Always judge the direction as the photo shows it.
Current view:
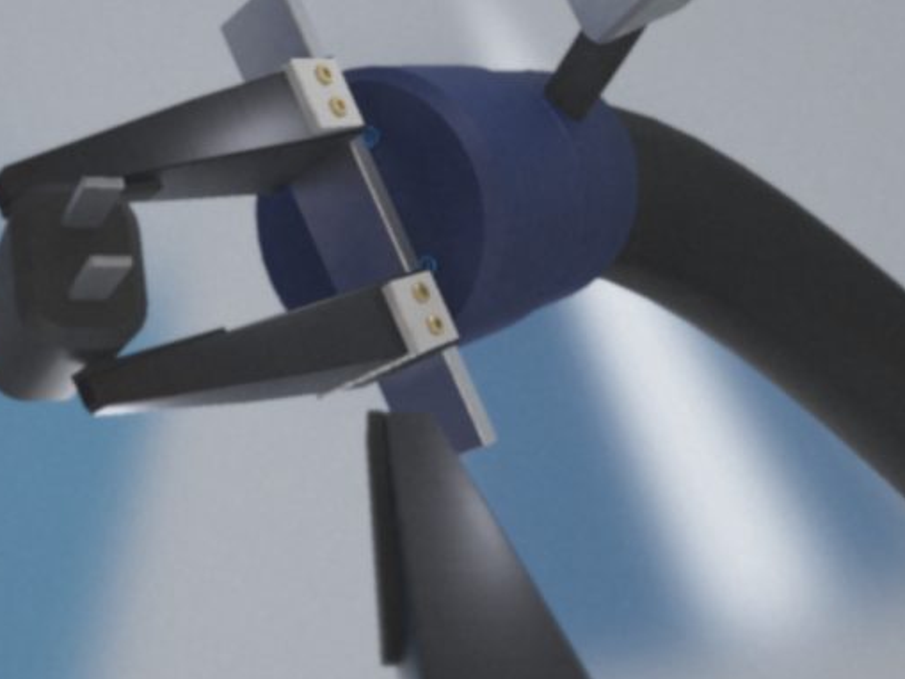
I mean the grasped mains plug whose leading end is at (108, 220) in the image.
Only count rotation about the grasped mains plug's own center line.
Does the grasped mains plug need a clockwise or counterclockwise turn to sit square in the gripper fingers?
counterclockwise
